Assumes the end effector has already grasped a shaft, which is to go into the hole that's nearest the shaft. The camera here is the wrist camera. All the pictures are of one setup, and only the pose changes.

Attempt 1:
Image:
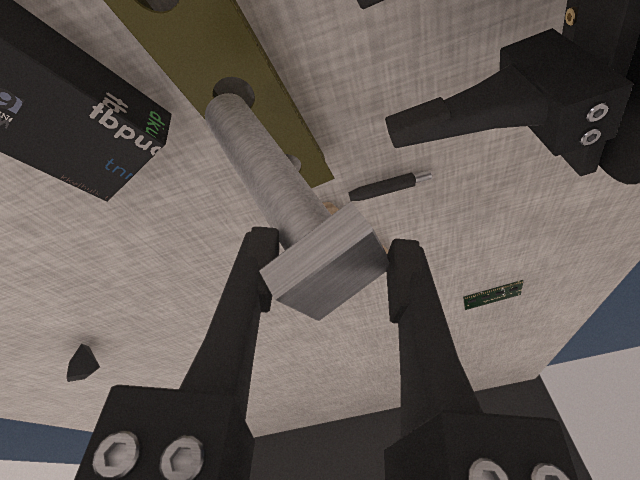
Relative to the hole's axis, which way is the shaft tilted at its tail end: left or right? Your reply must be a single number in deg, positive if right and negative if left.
22

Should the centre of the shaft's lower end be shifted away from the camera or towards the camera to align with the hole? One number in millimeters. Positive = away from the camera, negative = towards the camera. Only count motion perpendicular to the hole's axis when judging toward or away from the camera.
7.3

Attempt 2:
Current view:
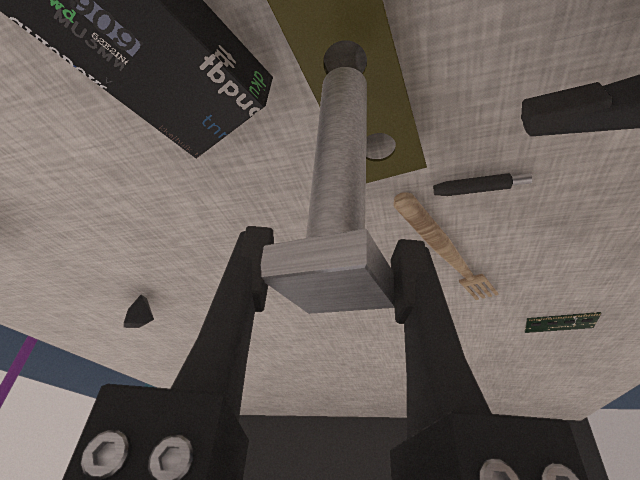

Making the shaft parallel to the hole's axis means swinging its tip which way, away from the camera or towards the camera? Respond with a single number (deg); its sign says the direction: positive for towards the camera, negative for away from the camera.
-6

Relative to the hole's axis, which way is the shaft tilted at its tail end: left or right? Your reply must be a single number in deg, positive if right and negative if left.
-1

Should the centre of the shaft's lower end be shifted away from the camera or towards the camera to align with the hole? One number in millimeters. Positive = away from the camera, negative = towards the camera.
1.6

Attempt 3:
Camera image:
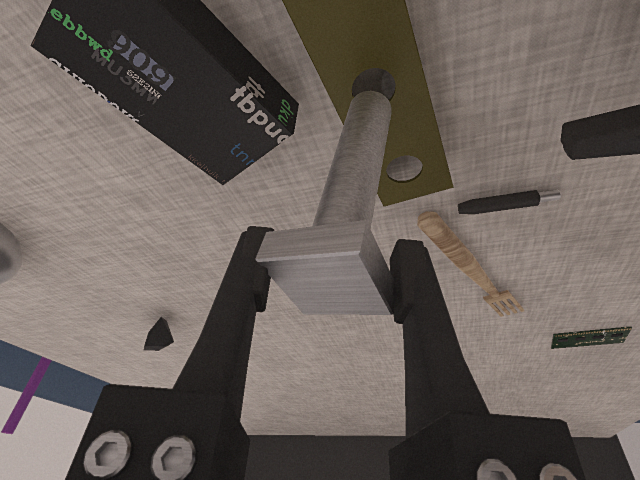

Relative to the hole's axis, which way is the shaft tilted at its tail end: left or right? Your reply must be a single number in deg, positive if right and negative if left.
-9

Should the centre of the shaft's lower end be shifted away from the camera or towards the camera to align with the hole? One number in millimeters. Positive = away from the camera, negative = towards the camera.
-0.7

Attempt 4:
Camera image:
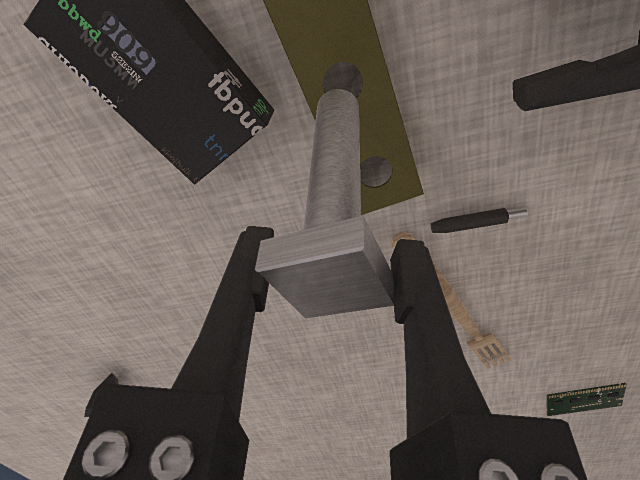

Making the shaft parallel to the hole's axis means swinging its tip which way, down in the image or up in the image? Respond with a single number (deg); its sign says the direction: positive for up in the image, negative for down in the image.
-16

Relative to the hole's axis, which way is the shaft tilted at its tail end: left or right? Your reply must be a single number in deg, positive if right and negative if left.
-1

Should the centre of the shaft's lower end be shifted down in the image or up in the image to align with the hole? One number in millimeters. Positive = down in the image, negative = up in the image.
-3.3

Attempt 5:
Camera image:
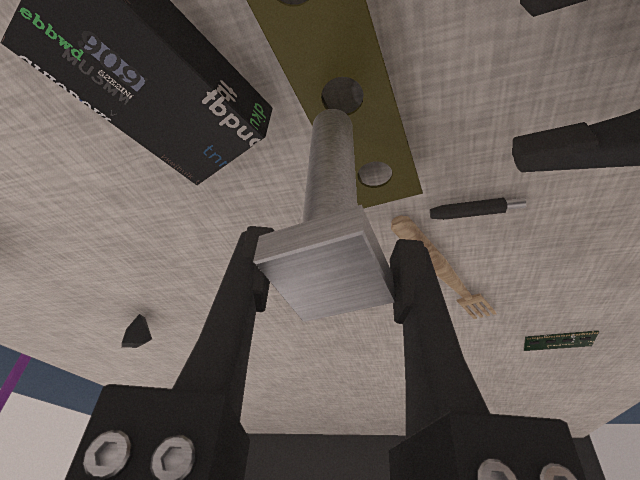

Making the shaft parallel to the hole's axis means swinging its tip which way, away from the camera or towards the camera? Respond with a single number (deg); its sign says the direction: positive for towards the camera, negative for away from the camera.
8

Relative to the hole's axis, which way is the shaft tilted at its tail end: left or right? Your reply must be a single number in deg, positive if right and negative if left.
1

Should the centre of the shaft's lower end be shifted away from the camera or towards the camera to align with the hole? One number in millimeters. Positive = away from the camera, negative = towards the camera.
-5.2

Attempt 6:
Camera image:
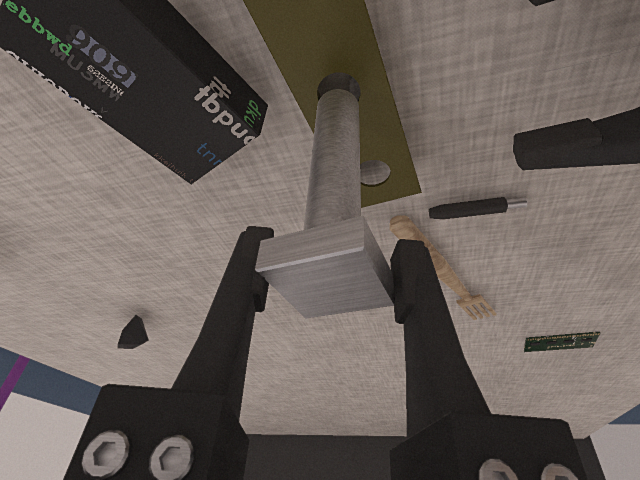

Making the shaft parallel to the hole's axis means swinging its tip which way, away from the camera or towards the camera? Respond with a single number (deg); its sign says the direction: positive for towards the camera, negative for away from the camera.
0

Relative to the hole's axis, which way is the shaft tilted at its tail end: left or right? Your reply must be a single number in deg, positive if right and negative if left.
0

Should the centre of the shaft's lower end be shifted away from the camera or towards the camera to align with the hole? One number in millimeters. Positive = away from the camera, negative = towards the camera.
0.0

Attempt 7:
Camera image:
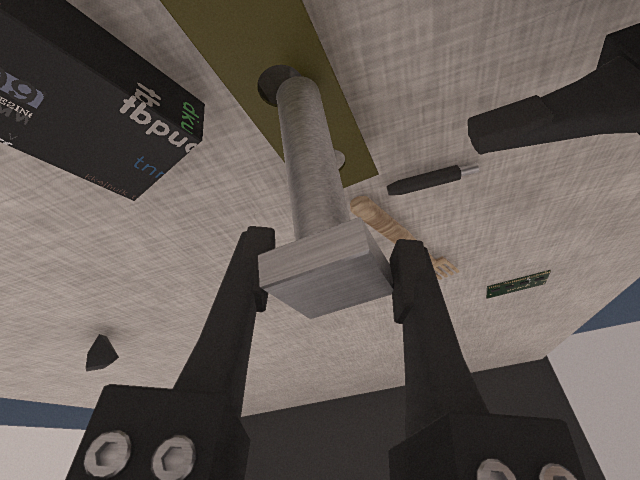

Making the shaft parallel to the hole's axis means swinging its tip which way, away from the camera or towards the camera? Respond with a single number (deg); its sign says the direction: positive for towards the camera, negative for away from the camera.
0

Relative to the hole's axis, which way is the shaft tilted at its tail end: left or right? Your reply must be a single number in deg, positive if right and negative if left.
1

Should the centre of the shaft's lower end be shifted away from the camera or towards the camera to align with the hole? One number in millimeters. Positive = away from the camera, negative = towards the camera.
-1.5

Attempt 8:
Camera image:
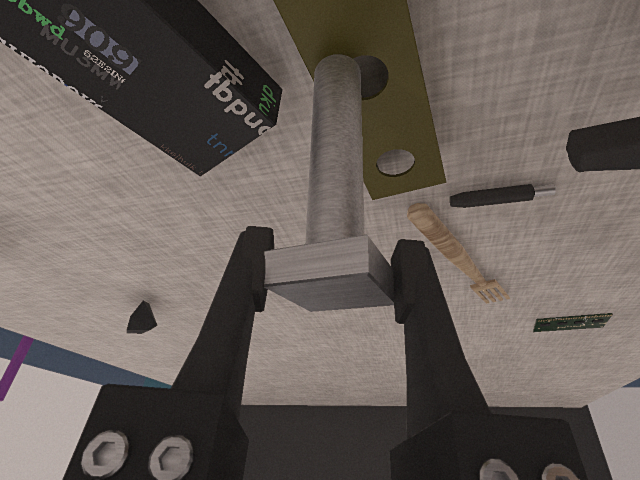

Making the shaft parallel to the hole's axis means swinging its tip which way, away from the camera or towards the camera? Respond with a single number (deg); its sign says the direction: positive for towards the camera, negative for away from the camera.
-8

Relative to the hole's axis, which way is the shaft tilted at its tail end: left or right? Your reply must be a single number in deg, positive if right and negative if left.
0

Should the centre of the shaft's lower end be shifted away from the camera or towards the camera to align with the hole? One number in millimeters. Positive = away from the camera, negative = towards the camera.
4.1
